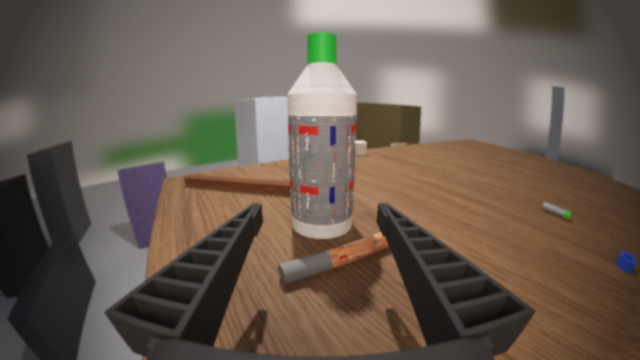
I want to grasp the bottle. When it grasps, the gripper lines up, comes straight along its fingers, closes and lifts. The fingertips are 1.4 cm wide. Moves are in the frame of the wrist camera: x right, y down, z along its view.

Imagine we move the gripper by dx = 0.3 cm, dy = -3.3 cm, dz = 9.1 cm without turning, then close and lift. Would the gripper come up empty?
No

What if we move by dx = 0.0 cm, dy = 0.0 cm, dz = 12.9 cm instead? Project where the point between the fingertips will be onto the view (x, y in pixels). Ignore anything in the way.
(319, 198)

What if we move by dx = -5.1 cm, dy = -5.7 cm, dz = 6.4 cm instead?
(265, 142)

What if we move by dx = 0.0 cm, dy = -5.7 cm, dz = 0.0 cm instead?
(320, 126)

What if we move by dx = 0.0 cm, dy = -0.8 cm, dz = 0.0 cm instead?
(319, 200)

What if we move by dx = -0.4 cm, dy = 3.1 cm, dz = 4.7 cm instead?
(315, 241)

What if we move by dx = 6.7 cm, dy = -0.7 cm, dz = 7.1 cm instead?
(389, 195)

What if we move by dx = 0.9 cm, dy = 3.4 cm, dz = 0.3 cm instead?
(332, 260)

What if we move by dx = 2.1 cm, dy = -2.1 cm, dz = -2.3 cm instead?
(356, 181)
